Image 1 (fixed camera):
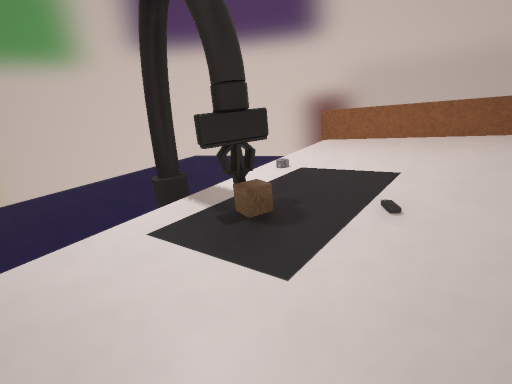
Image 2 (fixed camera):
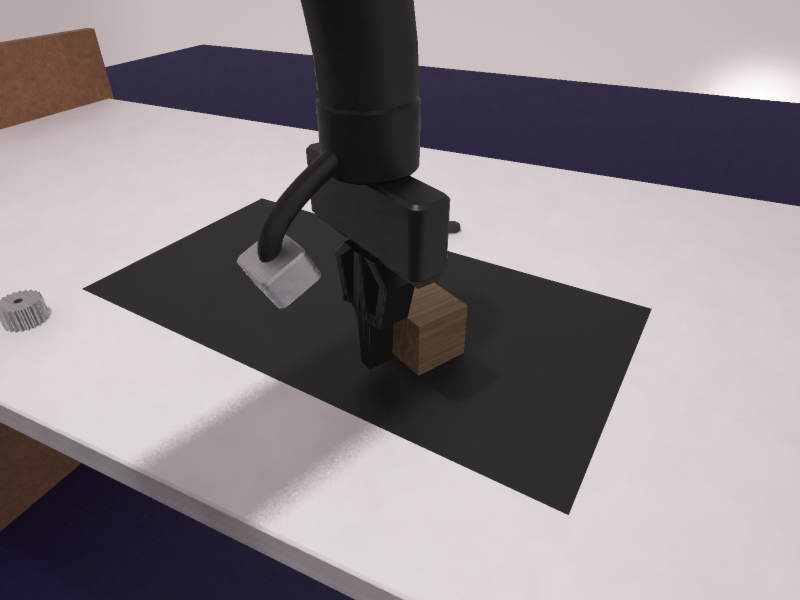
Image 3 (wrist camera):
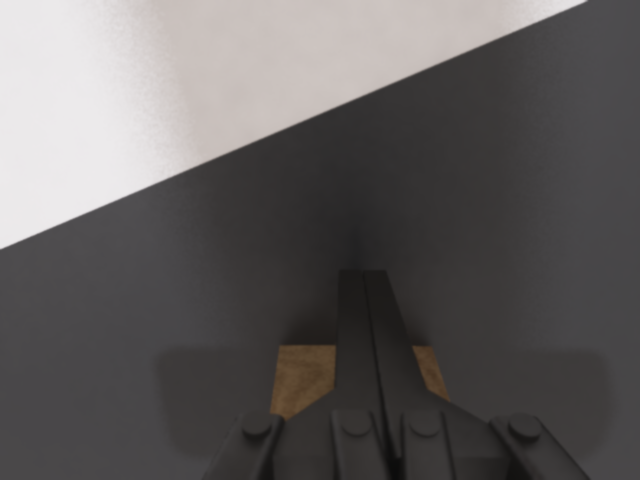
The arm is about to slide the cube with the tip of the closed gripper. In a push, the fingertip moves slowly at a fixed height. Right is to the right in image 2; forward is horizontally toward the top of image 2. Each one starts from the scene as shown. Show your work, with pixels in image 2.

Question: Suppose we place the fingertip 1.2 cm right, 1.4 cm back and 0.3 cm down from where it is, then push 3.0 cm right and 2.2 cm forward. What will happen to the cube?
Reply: Center of mass: [424, 326]
Path: [392, 374] to [430, 355]
Looking along the push, its line passes 1.9 cm right of the center of mass.
Pushing on the right turns it counterclockwise.
Answer: It slides, and turns counterclockwise by about 15° (seen from above).

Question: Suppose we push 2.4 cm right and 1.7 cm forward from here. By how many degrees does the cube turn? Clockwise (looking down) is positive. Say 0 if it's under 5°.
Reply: Center of mass: [424, 326]
Path: [376, 359] to [406, 345]
The line of the push goes through the center of mass.
That leaves almost no lever to turn it.
Answer: 0

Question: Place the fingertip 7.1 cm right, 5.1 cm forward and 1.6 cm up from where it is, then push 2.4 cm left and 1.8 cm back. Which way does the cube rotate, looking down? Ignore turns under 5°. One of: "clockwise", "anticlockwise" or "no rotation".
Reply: Center of mass: [424, 326]
Path: [462, 306] to [434, 318]
Looking along the push, its line passes 0.1 cm left of the center of mass.
That leaves almost no lever to turn it.
Answer: no rotation

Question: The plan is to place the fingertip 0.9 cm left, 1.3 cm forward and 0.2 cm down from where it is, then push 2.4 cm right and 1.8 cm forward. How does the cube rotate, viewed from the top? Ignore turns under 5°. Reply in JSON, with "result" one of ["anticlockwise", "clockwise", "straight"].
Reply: Center of mass: [424, 326]
Path: [366, 350] to [396, 337]
Looking along the push, its line passes 1.6 cm left of the center of mass.
Pushing on the left turns it clockwise.
Answer: {"result": "clockwise"}

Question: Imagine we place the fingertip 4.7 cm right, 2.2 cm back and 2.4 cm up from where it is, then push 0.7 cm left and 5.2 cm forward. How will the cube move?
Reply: Center of mass: [424, 326]
Path: [439, 354] to [427, 313]
Looking along the push, its line passes 0.3 cm right of the center of mass.
That leaves almost no lever to turn it.
Answer: It slides along with almost no turn.
